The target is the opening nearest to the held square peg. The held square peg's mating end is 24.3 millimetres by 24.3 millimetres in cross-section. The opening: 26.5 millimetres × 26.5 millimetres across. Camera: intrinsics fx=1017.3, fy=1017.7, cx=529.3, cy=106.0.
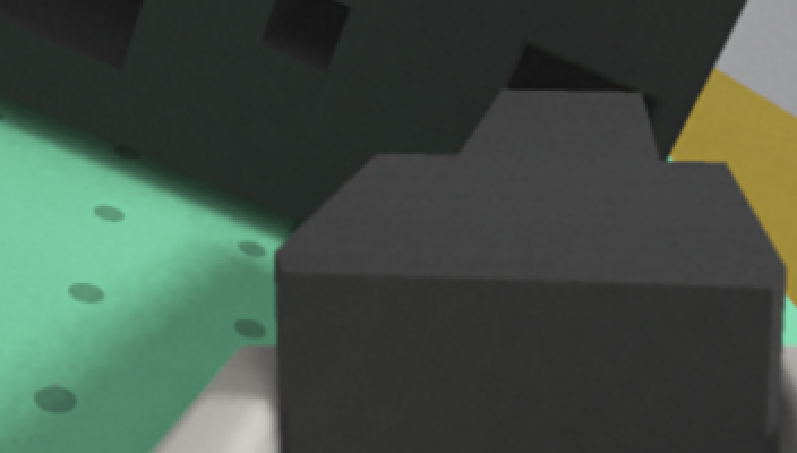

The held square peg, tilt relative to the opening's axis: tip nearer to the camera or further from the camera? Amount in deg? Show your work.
If it were straight, the held square peg would be seen about 19° from end-on
It's seen about 12° from end-on
Its back end leans 19 - 12 = 7° nearer to the camera, so its tip points further from the camera
So: Further, 7 degrees
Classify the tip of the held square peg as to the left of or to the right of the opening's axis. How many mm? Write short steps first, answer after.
Tip at (570, 158), opening at (562, 137)
Gap along the axis ≈ 10.1 mm
Pushed straight in, it lands at (571, 141)
Its miss has a component of 8.7 px to the right
Scale that way ≈ 5.37 px/mm
Offset = 8.7 / 5.37 = 1.6 mm
So: Right, 1.6 mm
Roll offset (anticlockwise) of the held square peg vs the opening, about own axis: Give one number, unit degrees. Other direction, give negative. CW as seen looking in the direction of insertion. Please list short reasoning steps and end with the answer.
Across its tip, its midline runs from (506, 156) to (634, 160)
Matched to the opening, that would run from (511, 132) to (628, 184)
So it's rolled about 23° anticlockwise
So: 23
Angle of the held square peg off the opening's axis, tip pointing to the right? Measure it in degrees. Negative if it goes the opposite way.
1
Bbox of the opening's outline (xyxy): [470, 45, 658, 225]
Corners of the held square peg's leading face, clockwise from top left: (506, 93), (636, 96), (632, 222), (505, 218)
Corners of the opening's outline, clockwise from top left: (525, 45), (658, 103), (597, 225), (470, 170)
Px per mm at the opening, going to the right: 5.4
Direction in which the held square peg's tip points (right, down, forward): [0.07, -0.16, 0.99]
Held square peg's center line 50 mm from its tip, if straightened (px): (562, 281)
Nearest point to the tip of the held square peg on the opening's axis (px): (561, 154)
